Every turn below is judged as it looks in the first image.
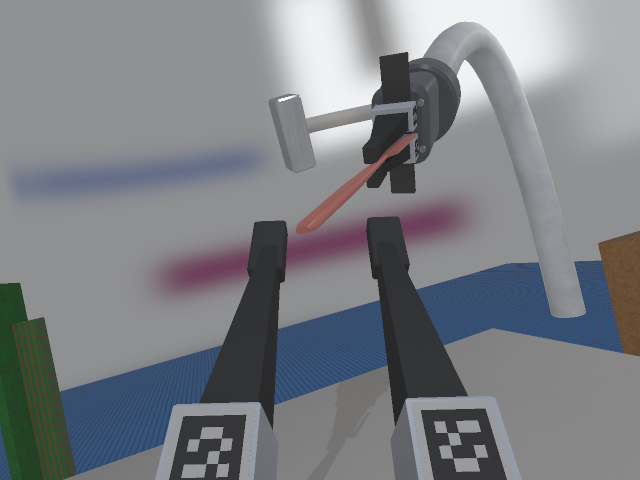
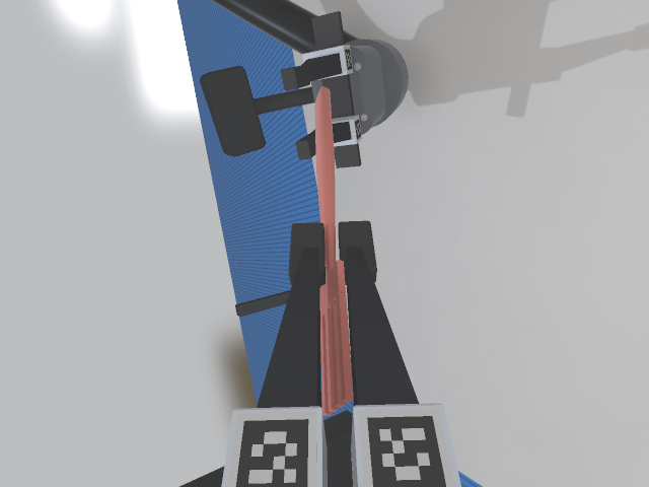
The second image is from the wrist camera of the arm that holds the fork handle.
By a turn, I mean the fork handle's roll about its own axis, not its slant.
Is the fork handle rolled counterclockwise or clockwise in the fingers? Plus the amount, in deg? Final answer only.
19° counterclockwise

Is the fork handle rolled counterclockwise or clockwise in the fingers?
Counterclockwise
